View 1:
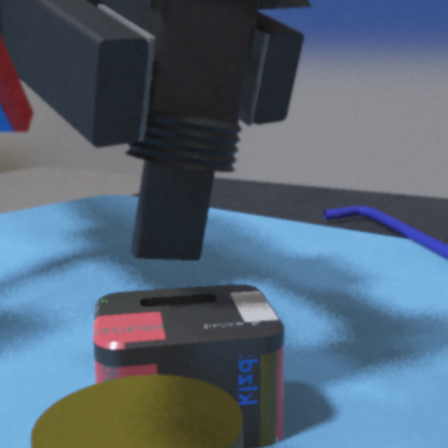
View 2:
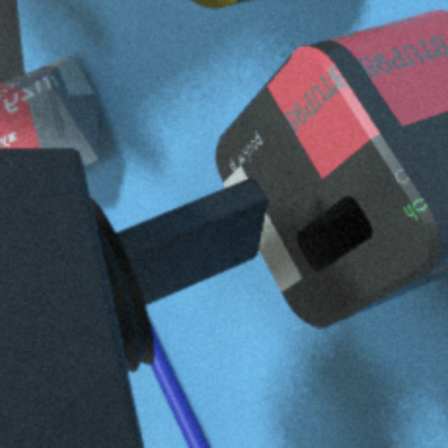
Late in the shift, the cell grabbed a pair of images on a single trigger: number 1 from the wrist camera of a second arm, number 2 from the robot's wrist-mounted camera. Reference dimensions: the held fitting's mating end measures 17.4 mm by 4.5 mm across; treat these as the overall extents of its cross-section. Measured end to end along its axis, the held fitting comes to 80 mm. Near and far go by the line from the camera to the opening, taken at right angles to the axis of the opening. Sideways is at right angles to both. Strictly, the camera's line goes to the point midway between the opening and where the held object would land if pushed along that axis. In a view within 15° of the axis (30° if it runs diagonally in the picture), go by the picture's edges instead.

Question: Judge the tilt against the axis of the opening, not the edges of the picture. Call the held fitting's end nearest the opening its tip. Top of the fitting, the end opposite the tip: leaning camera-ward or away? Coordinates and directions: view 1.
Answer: Away
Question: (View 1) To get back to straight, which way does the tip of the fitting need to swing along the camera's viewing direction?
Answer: Away from the camera
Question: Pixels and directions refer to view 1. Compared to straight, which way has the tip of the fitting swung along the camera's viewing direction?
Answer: Toward the camera
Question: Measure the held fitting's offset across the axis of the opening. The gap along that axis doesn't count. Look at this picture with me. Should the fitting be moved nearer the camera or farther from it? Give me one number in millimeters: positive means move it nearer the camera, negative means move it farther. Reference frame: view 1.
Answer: -6.0 mm
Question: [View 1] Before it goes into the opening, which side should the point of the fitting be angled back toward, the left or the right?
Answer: It should be angled back toward the right.
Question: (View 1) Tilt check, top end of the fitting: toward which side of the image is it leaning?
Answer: Right
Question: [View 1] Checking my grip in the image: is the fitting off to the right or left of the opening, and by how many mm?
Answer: Left, 3.0 mm
